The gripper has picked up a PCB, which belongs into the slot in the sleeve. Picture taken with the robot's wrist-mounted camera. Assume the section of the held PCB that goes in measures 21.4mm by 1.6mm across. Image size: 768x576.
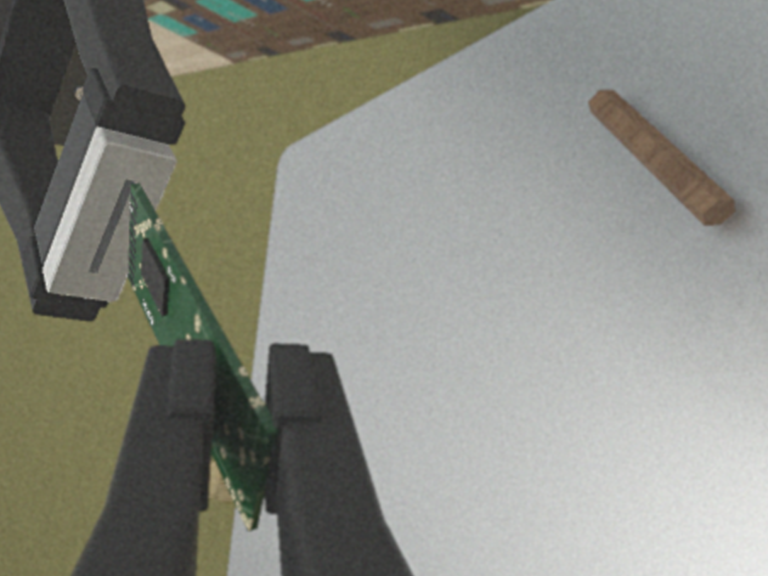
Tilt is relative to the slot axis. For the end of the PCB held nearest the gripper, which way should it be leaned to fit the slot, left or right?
left
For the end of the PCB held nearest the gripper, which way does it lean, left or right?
right
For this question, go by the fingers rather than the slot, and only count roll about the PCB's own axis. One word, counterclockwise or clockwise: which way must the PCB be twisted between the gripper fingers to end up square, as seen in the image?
counterclockwise
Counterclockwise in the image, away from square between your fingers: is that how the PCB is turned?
No
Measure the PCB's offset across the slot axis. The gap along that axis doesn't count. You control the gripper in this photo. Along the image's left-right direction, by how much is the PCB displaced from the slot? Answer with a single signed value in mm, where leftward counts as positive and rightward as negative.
-3.6 mm
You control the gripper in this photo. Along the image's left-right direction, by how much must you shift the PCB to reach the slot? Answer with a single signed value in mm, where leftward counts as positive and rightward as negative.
+3.6 mm
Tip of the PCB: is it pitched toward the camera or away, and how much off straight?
Toward, 6°
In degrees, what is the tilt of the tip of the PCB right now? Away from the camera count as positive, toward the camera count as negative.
-6°
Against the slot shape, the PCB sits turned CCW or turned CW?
CCW
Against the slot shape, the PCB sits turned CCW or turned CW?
CCW
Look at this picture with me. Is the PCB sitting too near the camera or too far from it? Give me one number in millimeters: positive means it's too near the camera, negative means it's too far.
+4.9 mm
